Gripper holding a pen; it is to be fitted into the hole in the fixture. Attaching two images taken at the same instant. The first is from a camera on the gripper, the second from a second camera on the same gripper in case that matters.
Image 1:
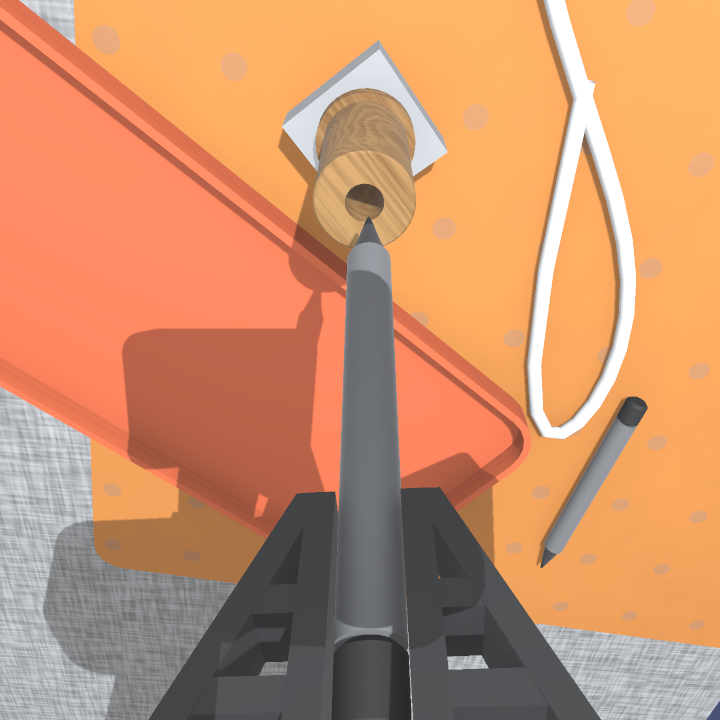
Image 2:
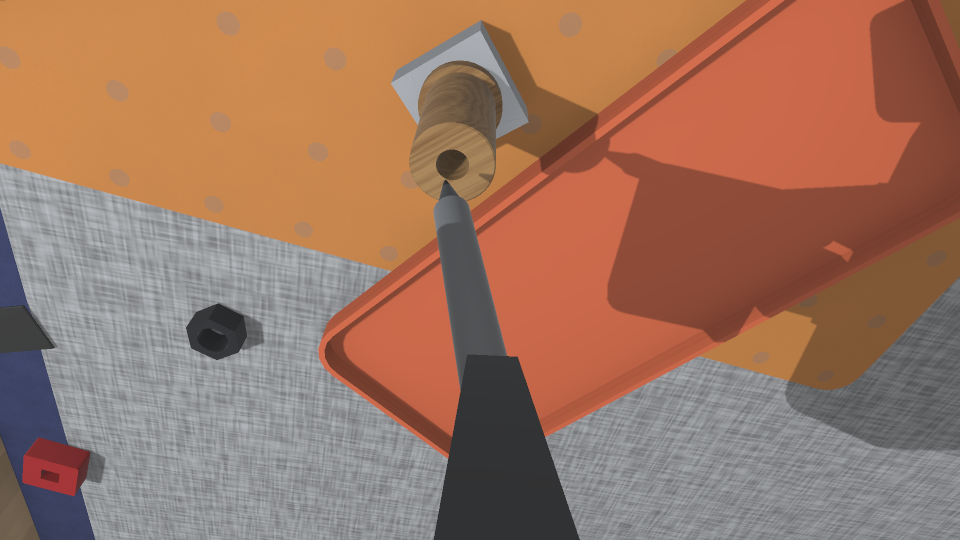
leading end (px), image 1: (368, 218)
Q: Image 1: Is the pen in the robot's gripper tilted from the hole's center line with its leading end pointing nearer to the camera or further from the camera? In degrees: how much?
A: nearer, 9.2 degrees
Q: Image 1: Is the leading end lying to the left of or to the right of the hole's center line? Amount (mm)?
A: right, 0.8 mm
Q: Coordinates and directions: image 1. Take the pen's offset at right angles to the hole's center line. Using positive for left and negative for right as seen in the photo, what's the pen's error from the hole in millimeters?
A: -0.8 mm
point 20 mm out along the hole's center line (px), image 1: (363, 244)
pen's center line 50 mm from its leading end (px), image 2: (475, 331)
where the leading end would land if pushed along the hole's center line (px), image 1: (368, 198)
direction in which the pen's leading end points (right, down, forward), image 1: [0.01, -0.69, 0.73]
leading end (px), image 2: (445, 181)
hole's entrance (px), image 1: (364, 202)
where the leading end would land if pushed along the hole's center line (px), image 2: (448, 161)
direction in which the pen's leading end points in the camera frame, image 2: [-0.14, -0.58, 0.80]
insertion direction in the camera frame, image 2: [0.02, -0.57, 0.82]
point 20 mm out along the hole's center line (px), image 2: (447, 205)
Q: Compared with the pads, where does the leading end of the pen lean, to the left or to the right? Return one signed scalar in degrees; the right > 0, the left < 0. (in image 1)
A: +0.5
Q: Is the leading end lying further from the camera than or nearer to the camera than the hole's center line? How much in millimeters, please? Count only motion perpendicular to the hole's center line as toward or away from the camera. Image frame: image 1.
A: nearer, 1.0 mm
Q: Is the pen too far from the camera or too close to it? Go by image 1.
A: Too close to the camera, by 1.0 mm.
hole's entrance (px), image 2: (452, 165)
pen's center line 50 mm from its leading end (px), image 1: (369, 421)
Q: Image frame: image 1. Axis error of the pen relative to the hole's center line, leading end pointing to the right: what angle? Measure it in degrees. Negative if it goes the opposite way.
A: -0.3
